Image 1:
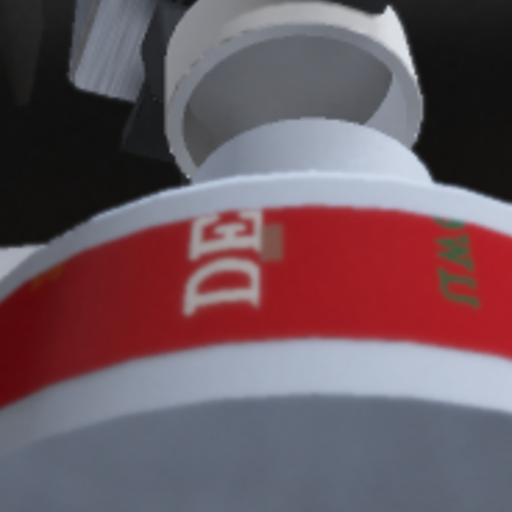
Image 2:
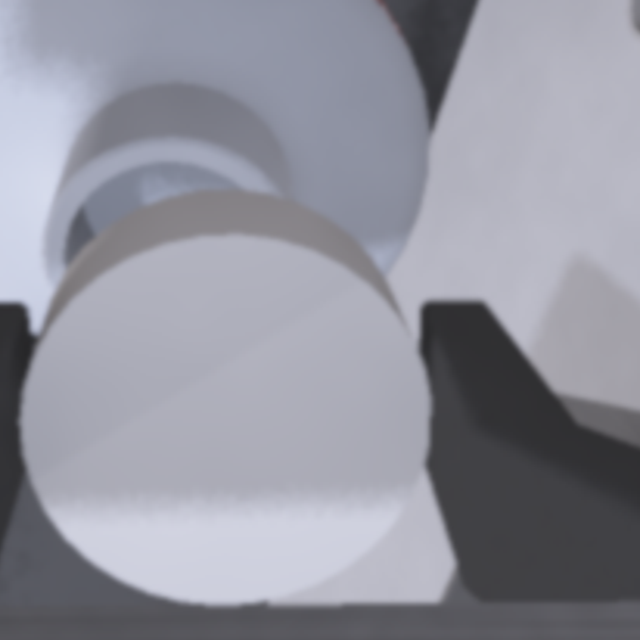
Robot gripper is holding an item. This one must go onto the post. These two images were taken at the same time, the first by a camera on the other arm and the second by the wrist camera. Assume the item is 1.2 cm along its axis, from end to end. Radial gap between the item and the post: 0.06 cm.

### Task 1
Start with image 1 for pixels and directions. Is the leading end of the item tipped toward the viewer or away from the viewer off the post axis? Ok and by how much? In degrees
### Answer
0.7 degrees away
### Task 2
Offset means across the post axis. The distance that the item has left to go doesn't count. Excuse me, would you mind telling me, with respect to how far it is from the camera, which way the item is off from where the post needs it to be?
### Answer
Too far from the camera
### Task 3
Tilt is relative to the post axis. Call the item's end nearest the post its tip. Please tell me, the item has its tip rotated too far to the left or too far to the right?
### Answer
Too far to the right.
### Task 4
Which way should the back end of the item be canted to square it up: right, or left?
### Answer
It should be canted right.
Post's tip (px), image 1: (311, 209)
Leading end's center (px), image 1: (295, 125)
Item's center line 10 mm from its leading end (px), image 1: (288, 78)
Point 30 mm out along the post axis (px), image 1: (310, 52)
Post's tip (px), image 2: (170, 260)
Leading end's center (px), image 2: (222, 361)
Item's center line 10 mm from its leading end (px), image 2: (226, 414)
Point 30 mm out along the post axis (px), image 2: (158, 417)
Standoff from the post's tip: 20.7 mm
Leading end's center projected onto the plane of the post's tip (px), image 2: (221, 261)
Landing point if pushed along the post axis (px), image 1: (294, 240)
